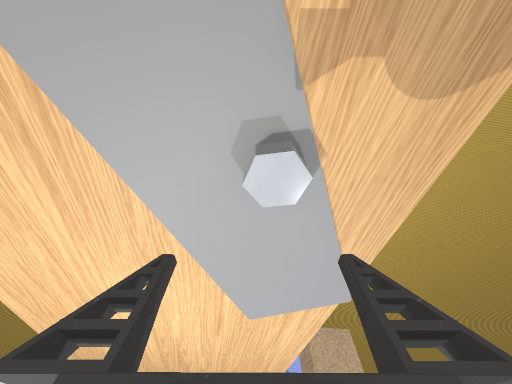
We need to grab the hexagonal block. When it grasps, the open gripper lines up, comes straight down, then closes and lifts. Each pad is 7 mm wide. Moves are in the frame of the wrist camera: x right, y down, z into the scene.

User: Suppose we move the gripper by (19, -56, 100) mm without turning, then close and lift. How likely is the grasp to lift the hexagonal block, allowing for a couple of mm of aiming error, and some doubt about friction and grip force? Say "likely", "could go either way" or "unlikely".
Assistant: likely

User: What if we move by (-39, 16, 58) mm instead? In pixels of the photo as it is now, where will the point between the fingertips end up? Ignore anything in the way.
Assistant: (208, 252)

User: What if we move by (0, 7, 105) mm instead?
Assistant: (256, 230)

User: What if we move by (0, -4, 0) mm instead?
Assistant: (257, 250)

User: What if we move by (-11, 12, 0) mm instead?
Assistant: (234, 282)

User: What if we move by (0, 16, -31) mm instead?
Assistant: (257, 336)

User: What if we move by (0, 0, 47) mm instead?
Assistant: (256, 236)

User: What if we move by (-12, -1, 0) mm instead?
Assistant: (233, 255)
